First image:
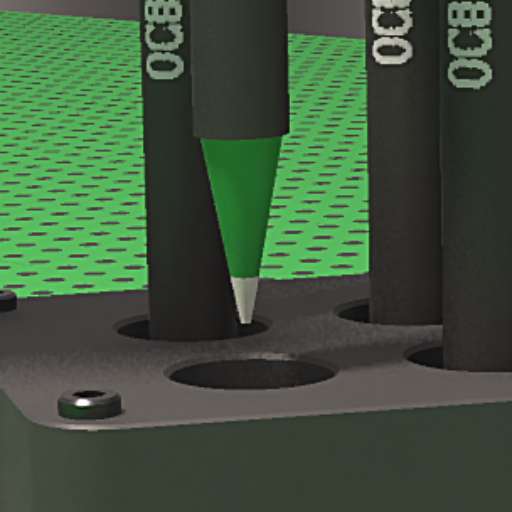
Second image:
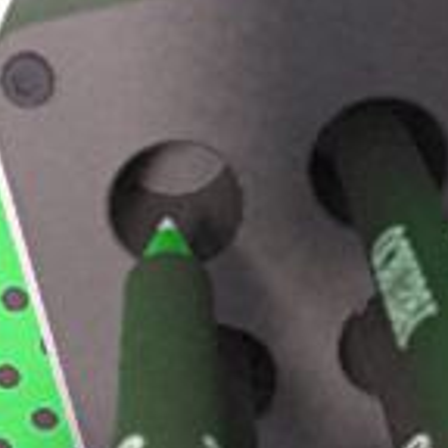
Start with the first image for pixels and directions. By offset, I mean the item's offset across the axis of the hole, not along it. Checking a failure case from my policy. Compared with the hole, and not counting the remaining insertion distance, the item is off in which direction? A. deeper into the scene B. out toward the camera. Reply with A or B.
B

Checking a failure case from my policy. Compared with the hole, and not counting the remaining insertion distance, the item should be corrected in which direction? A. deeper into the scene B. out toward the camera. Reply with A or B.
A

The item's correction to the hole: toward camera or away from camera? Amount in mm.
Away from camera, 0.9 mm.
